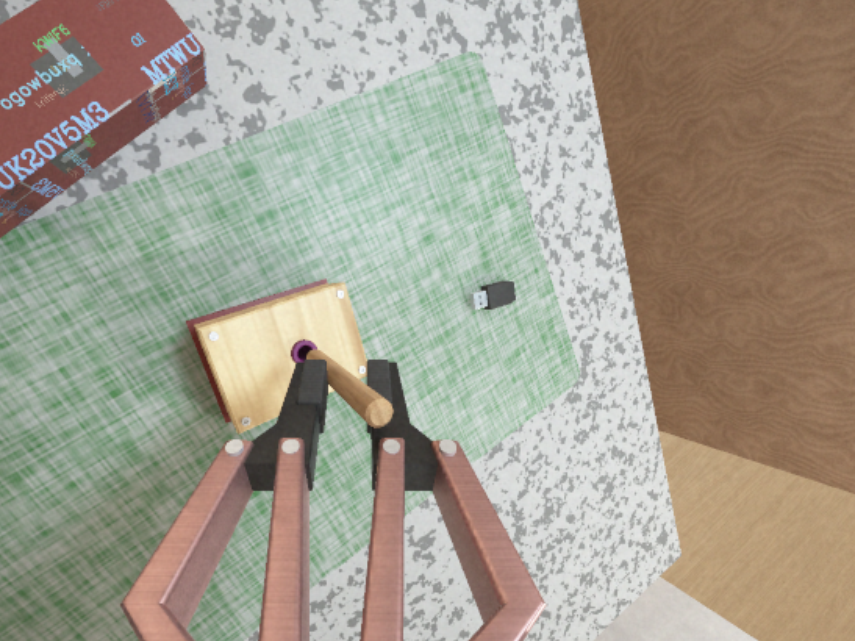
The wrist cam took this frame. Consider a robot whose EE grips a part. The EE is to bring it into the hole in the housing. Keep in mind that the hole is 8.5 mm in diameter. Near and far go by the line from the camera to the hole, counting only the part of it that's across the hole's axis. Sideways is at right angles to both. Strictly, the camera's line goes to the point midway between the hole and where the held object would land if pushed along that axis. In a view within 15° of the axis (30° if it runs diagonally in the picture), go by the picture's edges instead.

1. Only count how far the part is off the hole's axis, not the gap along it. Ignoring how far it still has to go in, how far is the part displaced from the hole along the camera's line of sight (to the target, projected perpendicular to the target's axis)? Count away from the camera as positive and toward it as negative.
-6 mm
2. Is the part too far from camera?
No
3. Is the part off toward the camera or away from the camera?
toward the camera
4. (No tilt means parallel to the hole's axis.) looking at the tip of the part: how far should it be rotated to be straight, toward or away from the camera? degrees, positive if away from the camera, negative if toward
-4°
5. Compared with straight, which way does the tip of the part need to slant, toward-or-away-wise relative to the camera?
Toward the camera
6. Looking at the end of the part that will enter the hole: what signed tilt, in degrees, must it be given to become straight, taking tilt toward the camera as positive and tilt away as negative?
4°
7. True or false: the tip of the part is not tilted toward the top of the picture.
False
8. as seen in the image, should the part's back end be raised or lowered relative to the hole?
it should be raised.
